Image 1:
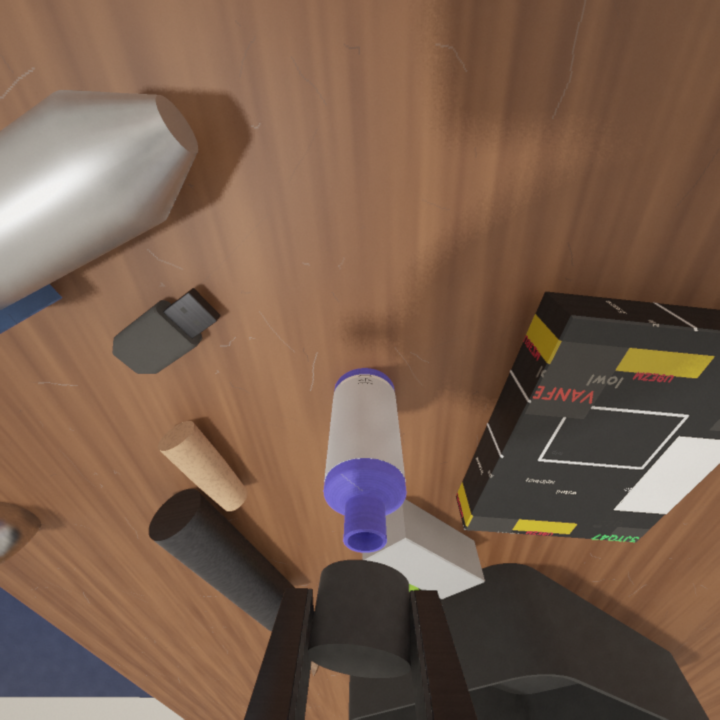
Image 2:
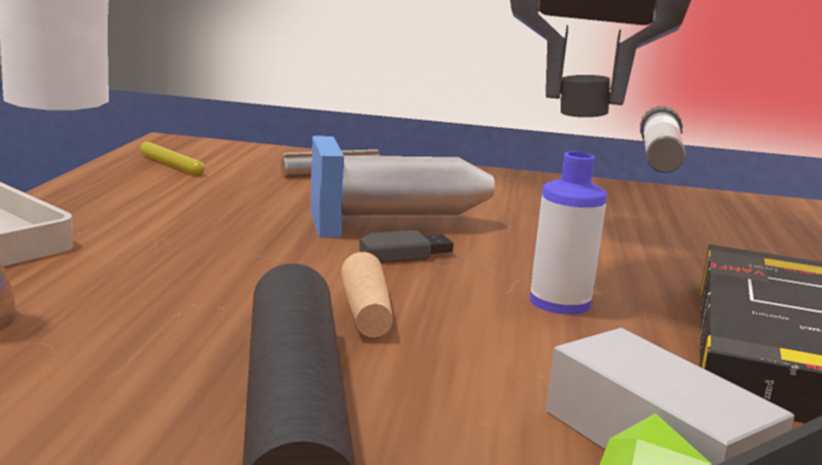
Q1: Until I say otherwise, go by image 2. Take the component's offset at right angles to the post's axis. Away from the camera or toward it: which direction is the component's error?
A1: Away from the camera.

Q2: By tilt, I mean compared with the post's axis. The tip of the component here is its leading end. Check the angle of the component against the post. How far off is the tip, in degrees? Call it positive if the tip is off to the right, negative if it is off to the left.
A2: +5°

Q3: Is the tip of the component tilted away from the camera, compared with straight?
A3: Yes

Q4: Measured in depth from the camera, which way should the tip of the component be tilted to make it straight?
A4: Toward the camera

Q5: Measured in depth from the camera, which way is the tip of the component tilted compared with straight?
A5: Away from the camera
